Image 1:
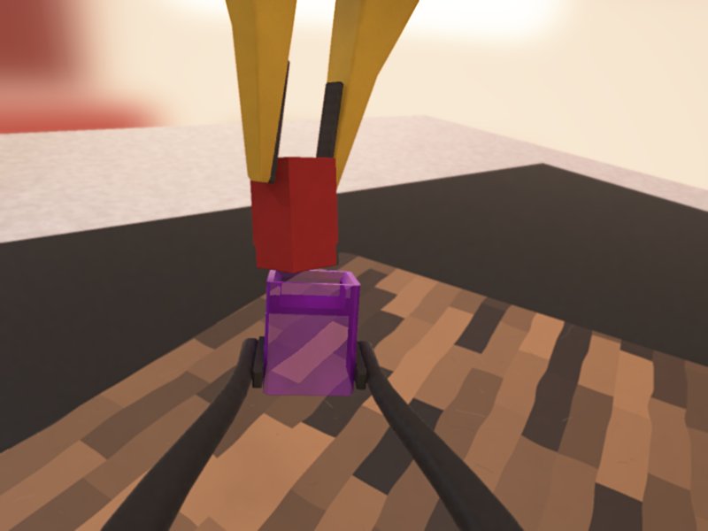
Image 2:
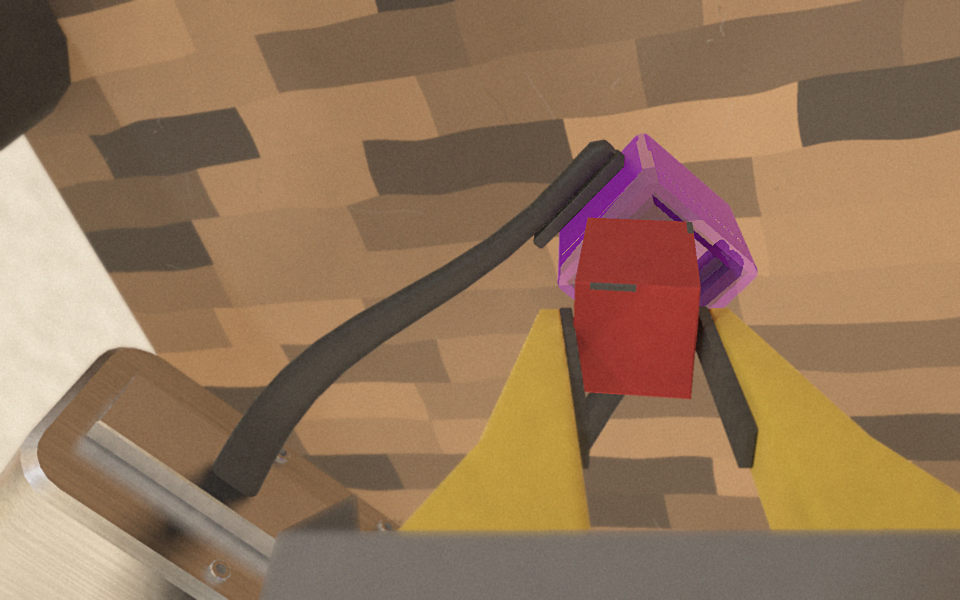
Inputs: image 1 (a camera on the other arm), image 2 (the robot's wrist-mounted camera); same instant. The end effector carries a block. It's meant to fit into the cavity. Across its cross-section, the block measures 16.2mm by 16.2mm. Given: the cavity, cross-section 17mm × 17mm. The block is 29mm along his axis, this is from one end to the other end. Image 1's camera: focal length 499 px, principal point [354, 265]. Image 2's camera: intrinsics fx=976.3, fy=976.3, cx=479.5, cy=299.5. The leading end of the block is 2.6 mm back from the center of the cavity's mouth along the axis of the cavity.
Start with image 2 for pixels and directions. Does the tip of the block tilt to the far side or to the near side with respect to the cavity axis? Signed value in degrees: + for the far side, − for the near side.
4
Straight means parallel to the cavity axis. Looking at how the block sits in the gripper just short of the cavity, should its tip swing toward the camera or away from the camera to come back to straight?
Its tip should swing 4° toward the camera.
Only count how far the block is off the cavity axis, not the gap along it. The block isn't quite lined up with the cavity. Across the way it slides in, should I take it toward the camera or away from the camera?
away
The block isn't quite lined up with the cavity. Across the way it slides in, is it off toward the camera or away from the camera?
toward
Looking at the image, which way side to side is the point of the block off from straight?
Right
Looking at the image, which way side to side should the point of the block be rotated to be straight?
Left
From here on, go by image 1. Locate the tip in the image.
[296, 266]
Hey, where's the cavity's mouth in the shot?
[312, 276]
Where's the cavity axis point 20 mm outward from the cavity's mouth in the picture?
[316, 203]
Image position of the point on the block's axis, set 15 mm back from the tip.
[294, 211]
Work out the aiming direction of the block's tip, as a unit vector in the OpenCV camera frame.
[0.02, 0.99, 0.16]
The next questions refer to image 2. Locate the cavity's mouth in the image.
[656, 277]
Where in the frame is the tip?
[636, 267]
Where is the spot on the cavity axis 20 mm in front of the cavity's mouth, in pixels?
[667, 332]
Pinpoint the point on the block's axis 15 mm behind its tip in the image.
[635, 303]
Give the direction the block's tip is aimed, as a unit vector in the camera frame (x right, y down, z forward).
[0.16, -0.37, 0.91]
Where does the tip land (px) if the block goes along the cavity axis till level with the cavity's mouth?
[635, 261]
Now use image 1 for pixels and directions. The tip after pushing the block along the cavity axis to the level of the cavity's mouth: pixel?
[296, 275]
